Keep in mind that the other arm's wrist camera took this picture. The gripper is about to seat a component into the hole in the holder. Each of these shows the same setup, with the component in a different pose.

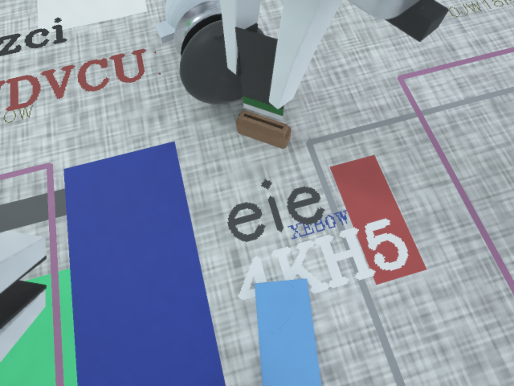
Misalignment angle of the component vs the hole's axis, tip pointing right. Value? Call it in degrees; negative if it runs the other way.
0
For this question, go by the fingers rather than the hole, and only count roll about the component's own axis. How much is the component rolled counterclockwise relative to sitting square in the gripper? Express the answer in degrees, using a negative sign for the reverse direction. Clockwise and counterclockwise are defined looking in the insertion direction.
23
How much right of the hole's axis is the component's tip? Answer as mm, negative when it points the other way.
0.2
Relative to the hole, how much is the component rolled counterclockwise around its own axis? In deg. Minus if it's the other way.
0
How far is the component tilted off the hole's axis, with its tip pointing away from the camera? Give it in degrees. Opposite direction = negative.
0
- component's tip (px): (263, 113)
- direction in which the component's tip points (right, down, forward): [0.02, 0.38, 0.93]

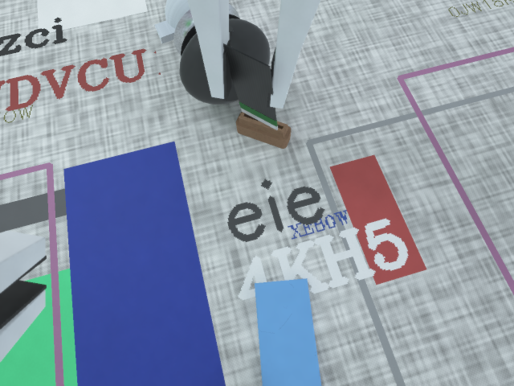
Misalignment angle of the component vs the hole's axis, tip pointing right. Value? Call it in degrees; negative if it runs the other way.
5
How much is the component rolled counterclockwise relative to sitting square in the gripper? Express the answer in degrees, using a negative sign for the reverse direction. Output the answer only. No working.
-22
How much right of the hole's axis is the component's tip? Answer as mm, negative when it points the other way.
-1.8
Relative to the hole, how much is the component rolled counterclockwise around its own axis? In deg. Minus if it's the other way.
-11
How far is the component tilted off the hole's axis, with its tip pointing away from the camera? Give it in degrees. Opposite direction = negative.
5
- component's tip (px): (259, 120)
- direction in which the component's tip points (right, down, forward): [0.10, 0.28, 0.95]

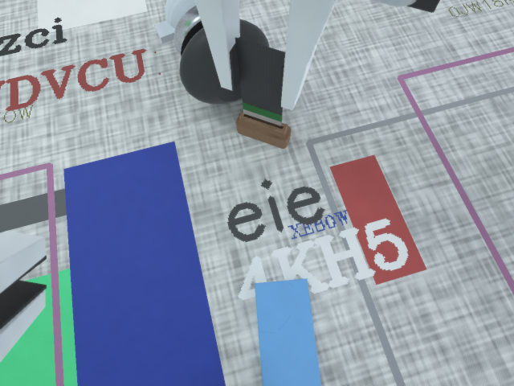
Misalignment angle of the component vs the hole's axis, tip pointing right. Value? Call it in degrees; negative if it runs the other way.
0
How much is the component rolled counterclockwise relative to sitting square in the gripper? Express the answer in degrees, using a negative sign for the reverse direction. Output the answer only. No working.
0
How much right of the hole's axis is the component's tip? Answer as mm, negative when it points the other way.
-0.3
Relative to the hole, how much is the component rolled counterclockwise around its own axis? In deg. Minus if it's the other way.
0
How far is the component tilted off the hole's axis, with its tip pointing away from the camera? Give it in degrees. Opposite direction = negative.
0
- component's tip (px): (262, 119)
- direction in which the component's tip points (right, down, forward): [0.02, 0.38, 0.93]

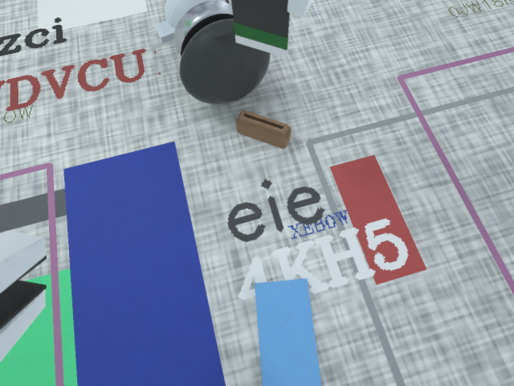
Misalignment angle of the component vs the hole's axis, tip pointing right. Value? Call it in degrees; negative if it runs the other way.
0
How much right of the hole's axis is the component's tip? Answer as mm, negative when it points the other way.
0.0
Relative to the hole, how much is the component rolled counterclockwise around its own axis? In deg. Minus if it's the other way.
0
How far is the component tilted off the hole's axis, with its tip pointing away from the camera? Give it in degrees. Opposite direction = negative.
0
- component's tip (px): (261, 49)
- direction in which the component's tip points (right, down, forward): [0.02, 0.38, 0.93]
